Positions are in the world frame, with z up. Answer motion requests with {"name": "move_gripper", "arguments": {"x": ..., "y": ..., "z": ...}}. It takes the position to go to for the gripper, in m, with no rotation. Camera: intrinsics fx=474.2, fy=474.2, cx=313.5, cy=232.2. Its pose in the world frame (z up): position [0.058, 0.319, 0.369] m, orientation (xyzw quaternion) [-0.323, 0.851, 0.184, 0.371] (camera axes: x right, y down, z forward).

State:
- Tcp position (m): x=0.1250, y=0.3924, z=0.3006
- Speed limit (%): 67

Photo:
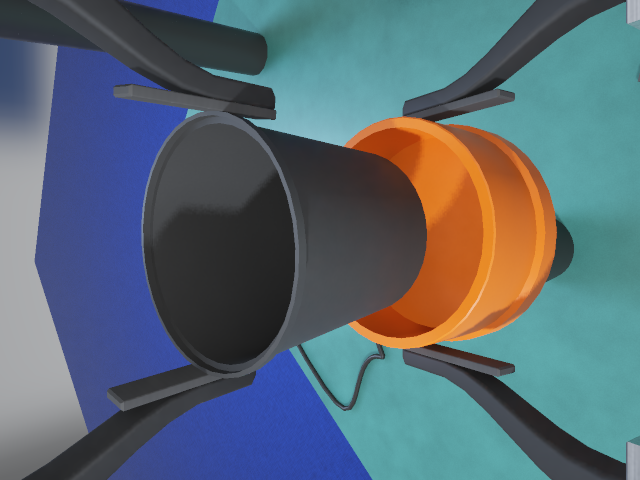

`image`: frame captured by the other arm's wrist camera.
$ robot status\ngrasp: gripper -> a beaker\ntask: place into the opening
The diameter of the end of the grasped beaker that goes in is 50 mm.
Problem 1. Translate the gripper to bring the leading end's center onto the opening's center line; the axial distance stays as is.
{"name": "move_gripper", "arguments": {"x": 0.1181, "y": 0.3859, "z": 0.3006}}
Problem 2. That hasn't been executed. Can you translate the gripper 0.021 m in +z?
{"name": "move_gripper", "arguments": {"x": 0.1250, "y": 0.3924, "z": 0.3216}}
